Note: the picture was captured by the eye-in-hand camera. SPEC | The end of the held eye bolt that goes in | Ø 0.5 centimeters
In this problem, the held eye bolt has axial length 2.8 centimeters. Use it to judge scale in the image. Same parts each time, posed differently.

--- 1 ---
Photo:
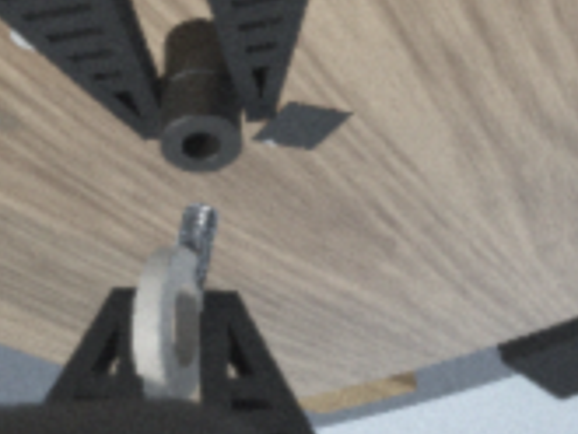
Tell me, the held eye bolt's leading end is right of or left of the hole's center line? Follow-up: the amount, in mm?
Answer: Right, 0.1 mm
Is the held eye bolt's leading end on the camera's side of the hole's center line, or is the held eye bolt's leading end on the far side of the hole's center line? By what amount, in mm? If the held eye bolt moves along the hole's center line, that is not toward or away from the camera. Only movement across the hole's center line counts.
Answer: Far side, 1.3 mm
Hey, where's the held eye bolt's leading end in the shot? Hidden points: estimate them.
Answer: (201, 214)
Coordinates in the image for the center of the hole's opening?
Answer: (200, 146)
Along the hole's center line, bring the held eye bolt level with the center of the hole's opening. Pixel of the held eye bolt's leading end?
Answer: (201, 153)
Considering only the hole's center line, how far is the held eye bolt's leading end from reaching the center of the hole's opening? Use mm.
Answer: 11.7 mm

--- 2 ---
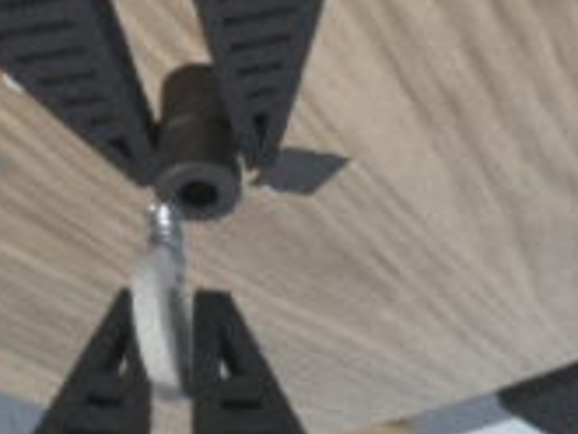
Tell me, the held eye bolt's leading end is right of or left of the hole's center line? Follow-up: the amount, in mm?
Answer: Left, 4.8 mm
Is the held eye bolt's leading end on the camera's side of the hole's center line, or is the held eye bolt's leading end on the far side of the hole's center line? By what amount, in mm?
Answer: Far side, 0.3 mm
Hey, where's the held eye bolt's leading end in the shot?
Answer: (162, 215)
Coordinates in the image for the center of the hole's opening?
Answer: (198, 195)
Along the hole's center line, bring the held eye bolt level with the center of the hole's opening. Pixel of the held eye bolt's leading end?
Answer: (163, 196)
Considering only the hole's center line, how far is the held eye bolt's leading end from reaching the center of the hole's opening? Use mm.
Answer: 3.6 mm

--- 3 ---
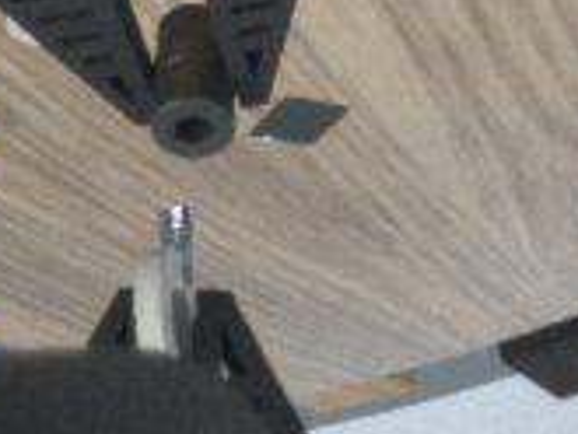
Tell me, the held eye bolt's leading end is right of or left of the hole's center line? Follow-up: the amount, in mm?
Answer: Left, 2.3 mm
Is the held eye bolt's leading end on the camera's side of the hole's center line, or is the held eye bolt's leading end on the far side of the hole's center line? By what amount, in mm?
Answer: Far side, 4.1 mm
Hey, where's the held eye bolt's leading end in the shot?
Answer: (175, 213)
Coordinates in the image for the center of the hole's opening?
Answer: (193, 131)
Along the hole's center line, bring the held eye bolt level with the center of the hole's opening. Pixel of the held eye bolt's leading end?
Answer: (177, 151)
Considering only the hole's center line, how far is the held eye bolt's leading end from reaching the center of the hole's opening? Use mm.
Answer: 11.9 mm

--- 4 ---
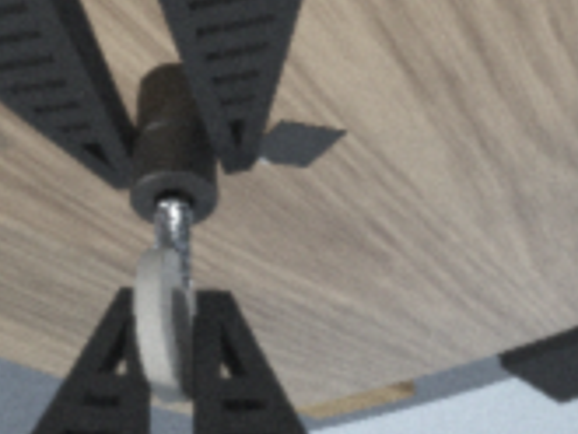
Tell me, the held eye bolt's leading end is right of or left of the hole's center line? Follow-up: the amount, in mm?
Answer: 0.0 mm
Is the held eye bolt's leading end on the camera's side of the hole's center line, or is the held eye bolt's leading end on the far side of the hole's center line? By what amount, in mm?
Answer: 0.0 mm
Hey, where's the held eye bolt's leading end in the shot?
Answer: (173, 211)
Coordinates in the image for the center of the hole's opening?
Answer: (173, 202)
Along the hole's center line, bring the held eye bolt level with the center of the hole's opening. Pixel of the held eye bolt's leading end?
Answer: (173, 202)
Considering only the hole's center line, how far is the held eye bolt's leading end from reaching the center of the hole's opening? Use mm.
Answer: 1.6 mm

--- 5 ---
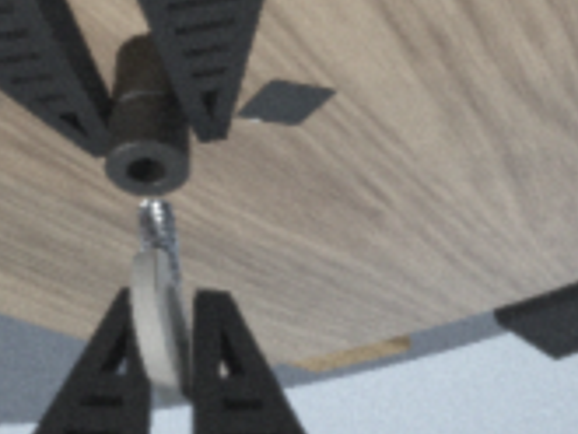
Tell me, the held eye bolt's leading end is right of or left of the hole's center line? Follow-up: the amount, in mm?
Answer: Right, 1.4 mm
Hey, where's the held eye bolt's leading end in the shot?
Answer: (155, 208)
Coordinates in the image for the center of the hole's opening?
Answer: (147, 172)
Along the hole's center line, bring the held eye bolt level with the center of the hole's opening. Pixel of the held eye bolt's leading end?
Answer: (157, 172)
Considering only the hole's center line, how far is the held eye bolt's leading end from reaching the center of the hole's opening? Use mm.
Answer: 6.5 mm

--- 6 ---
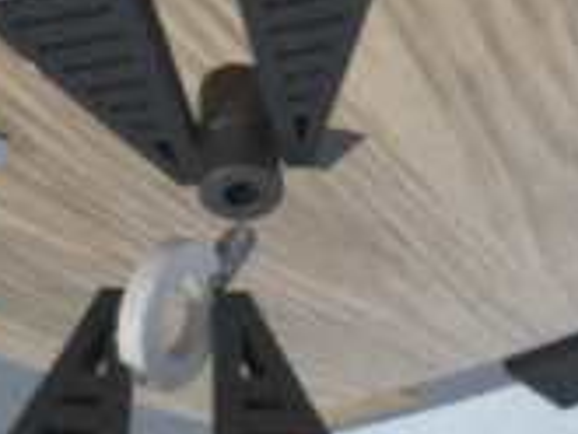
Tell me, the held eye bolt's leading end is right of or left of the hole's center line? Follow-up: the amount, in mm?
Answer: Right, 0.1 mm
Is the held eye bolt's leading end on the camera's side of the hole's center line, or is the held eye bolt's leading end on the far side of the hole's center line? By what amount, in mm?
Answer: Far side, 0.1 mm
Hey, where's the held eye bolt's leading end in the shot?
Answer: (244, 237)
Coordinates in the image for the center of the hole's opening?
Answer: (241, 196)
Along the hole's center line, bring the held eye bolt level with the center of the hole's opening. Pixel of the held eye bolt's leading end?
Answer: (242, 196)
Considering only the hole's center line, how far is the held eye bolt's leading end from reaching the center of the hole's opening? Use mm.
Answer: 7.6 mm

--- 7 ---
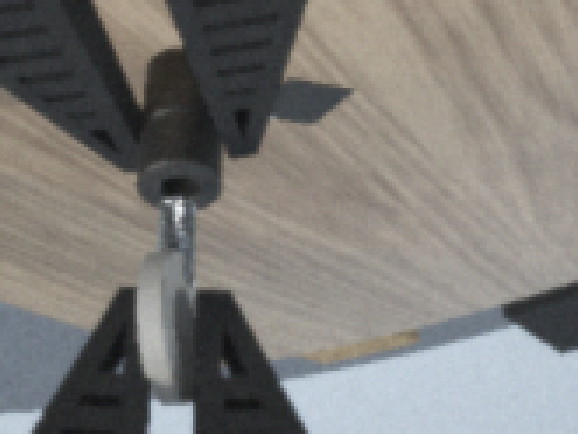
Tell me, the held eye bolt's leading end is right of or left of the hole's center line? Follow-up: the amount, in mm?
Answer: Left, 0.1 mm
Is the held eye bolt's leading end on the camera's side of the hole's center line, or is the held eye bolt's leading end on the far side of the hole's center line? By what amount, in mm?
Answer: Camera's side, 2.2 mm
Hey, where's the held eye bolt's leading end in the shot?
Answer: (177, 206)
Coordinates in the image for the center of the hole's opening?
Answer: (179, 189)
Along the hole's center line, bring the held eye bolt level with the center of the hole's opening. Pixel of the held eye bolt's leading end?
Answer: (178, 179)
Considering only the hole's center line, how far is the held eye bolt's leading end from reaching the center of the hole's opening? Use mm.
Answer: 4.8 mm

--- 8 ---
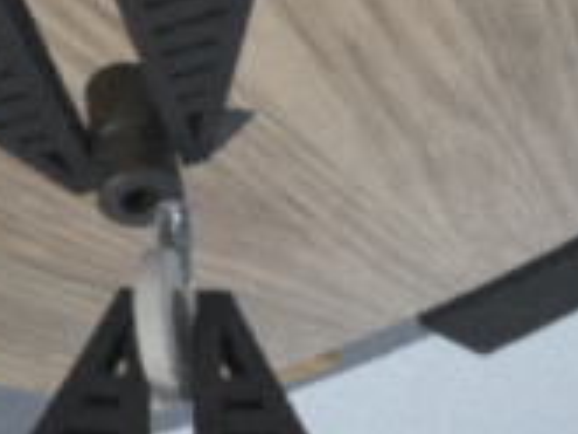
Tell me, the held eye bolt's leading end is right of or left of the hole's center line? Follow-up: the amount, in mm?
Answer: Right, 3.9 mm
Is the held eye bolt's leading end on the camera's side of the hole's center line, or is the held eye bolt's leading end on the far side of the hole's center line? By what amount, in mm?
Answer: 0.0 mm
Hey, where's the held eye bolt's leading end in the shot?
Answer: (173, 211)
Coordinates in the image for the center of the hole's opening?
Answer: (141, 201)
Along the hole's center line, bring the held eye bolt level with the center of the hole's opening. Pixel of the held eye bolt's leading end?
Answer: (170, 196)
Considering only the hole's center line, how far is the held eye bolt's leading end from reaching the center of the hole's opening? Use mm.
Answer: 2.8 mm
